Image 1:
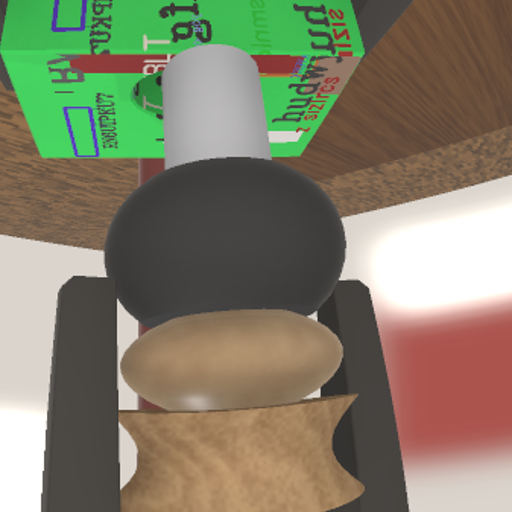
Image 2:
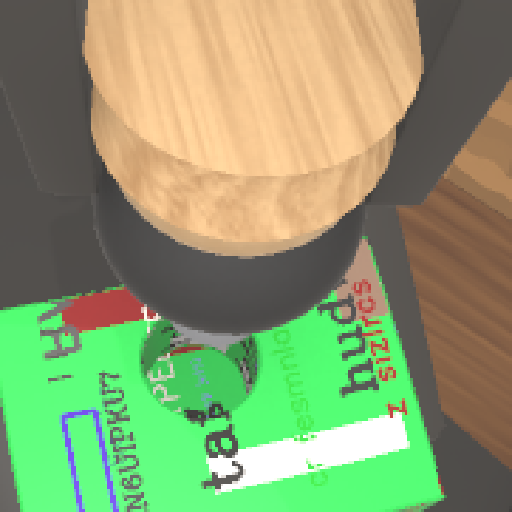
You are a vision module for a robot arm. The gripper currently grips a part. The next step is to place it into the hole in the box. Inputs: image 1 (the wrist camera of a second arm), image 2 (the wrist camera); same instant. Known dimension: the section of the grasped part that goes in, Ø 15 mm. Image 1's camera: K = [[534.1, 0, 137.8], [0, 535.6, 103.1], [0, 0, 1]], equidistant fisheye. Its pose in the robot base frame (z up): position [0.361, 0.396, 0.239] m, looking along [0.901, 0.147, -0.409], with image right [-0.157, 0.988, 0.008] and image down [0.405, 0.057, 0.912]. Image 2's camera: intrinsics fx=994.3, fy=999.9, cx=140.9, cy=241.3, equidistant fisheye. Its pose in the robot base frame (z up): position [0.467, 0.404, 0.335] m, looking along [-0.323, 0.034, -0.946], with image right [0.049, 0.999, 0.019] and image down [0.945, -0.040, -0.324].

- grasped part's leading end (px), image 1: (209, 72)
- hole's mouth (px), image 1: (181, 95)
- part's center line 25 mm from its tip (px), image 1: (223, 229)
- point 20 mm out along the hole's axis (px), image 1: (185, 211)
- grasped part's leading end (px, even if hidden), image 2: (215, 297)
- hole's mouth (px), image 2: (200, 358)
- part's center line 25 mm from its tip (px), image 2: (227, 213)
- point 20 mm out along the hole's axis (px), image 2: (209, 308)
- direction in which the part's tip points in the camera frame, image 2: [0.01, 0.44, 0.90]
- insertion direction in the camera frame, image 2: [0.01, 0.40, 0.92]
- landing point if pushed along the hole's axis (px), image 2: (214, 299)
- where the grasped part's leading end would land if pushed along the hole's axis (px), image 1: (209, 70)

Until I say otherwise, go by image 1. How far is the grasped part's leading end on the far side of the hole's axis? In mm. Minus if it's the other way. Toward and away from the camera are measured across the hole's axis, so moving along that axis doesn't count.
-7.4

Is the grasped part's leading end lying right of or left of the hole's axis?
right

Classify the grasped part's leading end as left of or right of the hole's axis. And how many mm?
right, 4.8 mm

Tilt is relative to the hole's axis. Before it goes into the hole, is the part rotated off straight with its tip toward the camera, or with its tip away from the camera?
It's rotated with its tip away from the camera.

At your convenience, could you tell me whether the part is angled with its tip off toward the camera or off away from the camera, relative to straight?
Away

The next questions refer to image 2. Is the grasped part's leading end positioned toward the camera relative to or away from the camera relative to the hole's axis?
away

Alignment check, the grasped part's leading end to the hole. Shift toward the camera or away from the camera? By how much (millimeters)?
toward, 8.8 mm
